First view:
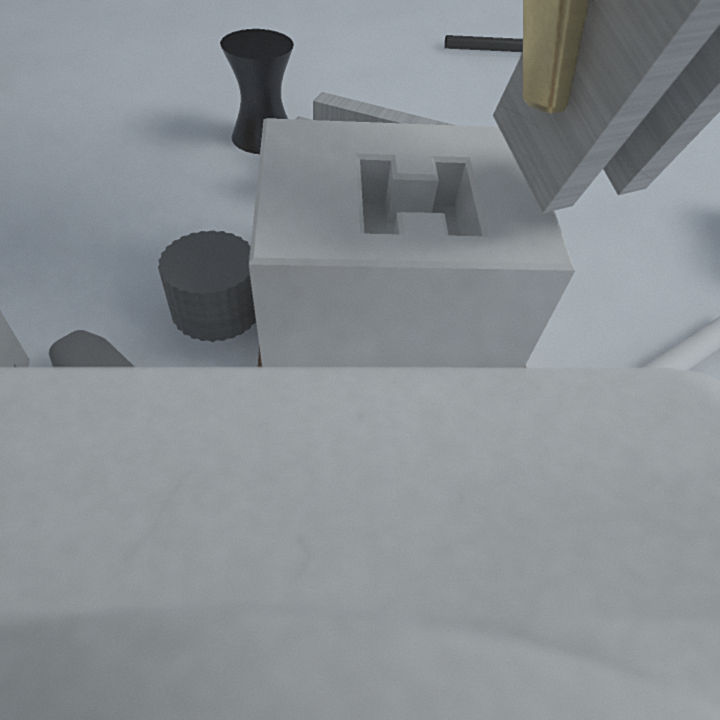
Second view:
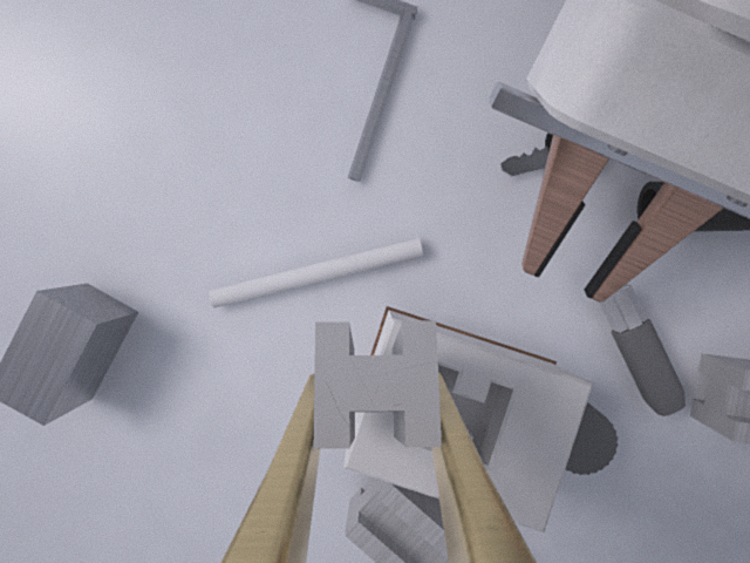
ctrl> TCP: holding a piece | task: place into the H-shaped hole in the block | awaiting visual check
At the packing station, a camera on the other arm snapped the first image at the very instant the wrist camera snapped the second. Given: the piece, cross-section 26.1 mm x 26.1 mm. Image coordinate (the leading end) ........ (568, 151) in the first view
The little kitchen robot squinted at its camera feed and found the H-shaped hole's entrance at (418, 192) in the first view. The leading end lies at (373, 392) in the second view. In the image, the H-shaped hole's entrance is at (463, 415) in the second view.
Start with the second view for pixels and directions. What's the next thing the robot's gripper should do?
Swing the piece's tail end 15° toward the bottom of the picture, pivoting on its leading end. Turn it 19° clockwise, as seen from its tail end. Shift the piece 29 mm to the right and 11 mm toward the bottom of the picture. Then slide it straight in.
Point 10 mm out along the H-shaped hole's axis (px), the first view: (425, 155)
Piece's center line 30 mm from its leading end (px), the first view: (653, 30)
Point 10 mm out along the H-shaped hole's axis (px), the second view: (468, 424)
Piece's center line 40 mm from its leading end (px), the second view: (376, 385)
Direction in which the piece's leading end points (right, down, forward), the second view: [-0.01, 0.25, 0.97]
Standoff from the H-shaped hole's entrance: 13 mm
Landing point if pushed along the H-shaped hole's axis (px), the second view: (373, 383)
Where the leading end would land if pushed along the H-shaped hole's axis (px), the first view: (549, 199)
